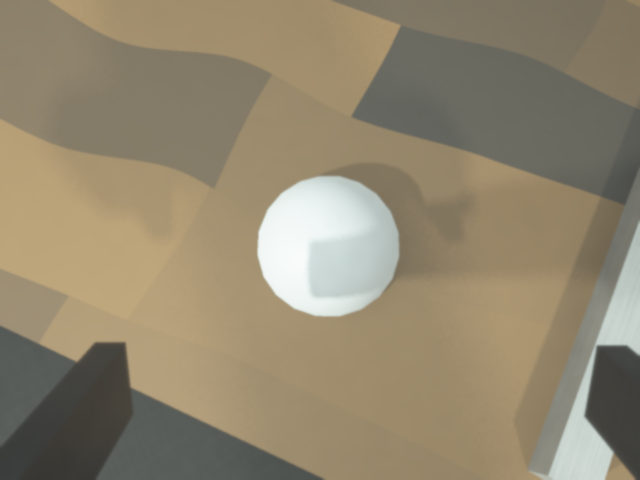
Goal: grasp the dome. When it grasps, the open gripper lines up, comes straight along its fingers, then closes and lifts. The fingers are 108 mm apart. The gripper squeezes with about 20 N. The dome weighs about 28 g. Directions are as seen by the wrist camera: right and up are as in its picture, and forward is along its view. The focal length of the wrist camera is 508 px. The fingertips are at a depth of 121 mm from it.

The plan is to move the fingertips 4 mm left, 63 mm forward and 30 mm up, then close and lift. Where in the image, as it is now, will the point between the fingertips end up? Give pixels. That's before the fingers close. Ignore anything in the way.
[335, 247]

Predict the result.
It slips out of the fingers as they lift.

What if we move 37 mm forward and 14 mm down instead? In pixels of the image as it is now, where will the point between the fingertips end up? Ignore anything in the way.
[350, 389]

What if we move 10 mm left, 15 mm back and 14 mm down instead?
[318, 463]

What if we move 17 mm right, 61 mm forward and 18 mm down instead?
[394, 380]
